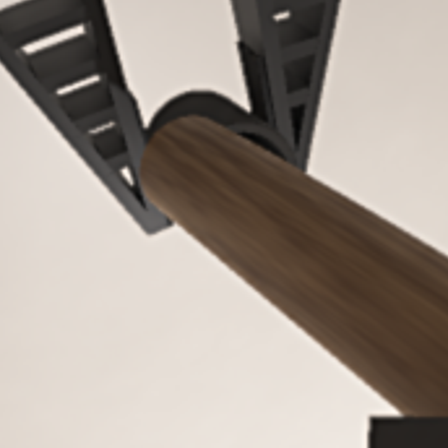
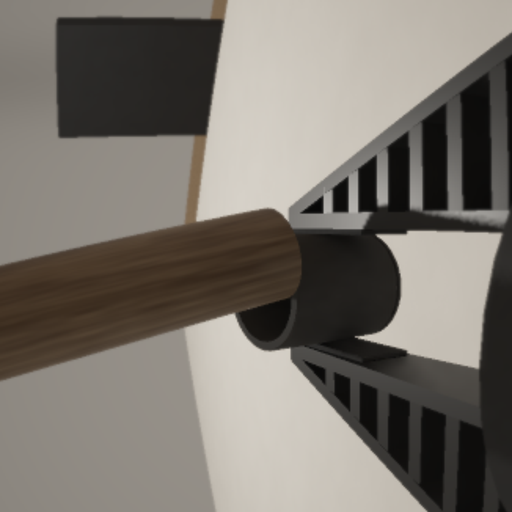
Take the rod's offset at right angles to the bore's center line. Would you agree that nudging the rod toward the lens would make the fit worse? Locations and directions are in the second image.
Yes

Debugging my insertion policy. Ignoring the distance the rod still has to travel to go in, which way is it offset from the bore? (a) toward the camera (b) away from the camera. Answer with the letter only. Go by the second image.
a

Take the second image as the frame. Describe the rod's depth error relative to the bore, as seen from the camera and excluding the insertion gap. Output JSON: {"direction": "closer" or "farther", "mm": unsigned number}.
{"direction": "closer", "mm": 9}

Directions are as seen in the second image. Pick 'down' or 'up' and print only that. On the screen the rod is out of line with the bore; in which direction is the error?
up

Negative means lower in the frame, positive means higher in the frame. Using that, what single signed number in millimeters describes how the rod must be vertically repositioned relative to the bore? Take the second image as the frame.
-8 mm

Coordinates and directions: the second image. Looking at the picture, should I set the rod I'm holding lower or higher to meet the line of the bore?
lower

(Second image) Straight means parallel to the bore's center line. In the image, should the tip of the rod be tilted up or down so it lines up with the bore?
down

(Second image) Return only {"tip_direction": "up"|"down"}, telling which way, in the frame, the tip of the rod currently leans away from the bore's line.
{"tip_direction": "up"}

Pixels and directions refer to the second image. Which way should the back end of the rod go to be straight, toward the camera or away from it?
Toward the camera, by 5°.

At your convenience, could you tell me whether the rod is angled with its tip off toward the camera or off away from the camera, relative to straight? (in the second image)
Toward
